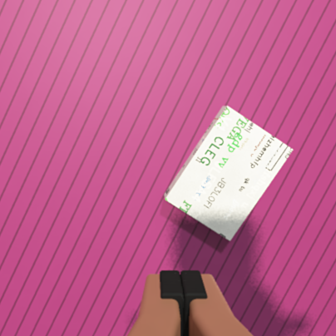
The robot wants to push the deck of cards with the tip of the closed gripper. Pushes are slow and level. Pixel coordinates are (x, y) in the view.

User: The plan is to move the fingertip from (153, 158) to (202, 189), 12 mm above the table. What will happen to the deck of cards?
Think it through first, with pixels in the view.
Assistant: In the view, it goes mostly right.
The center of mass is at (226, 172).
The push's line passes below the center of mass.
Pushing right, below the center of mass, turns it counterclockwise.
Answer: It slides, and turns counterclockwise by about 30° (seen from above).
